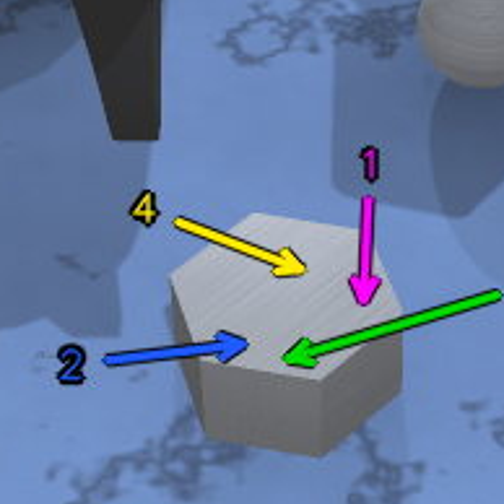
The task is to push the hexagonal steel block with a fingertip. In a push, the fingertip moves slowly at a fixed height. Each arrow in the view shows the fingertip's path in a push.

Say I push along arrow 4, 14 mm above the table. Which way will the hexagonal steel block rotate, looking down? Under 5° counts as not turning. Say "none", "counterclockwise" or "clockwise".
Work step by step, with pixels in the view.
The push goes from (178, 222) to (300, 269).
In the view, it goes mostly right.
The center of mass is at (287, 333).
The push's line passes above the center of mass.
Pushing right, above the center of mass, turns it clockwise.
Answer: clockwise
